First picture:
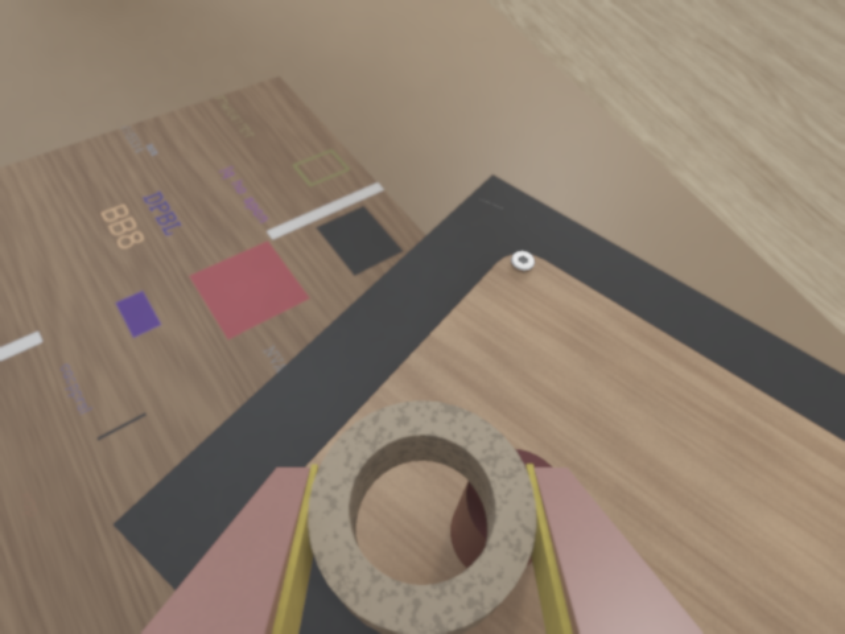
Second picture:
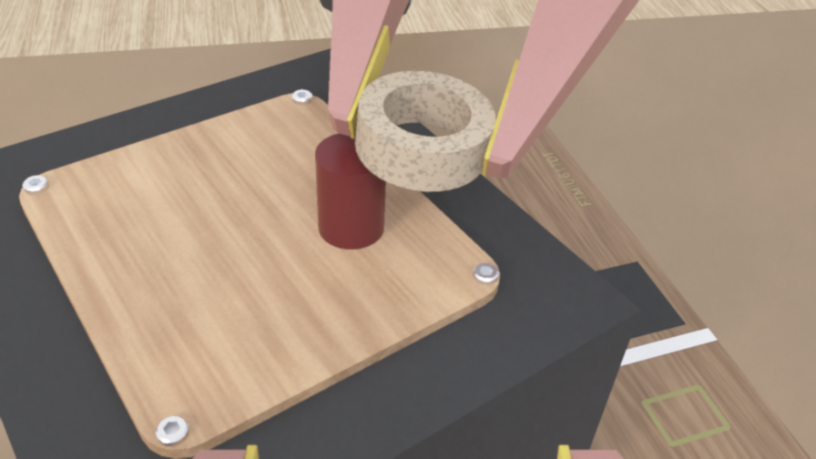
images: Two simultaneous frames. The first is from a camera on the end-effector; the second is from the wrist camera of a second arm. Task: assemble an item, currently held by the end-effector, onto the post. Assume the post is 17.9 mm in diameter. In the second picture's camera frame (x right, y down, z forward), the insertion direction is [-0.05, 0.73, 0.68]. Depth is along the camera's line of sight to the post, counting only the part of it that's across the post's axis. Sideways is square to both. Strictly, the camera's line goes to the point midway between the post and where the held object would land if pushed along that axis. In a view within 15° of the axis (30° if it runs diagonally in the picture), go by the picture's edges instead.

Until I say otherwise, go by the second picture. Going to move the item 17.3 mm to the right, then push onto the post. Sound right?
No. That move goes the wrong way. Tilt the item's back end 4° to the left, pivoting on its lower end. Shift the item 17.3 mm to the left. Then push it straight on.
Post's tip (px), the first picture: (517, 498)
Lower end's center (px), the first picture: (422, 525)
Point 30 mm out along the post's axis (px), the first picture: (566, 431)
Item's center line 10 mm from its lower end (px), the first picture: (422, 507)
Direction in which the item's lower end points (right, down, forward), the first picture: [0.00, 0.57, 0.82]
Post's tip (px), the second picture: (351, 153)
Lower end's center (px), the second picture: (421, 148)
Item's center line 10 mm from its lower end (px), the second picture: (426, 115)
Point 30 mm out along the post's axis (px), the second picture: (350, 45)
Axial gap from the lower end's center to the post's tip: 2.2 mm
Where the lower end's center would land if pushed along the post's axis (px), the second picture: (420, 155)
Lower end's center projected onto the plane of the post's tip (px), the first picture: (421, 528)
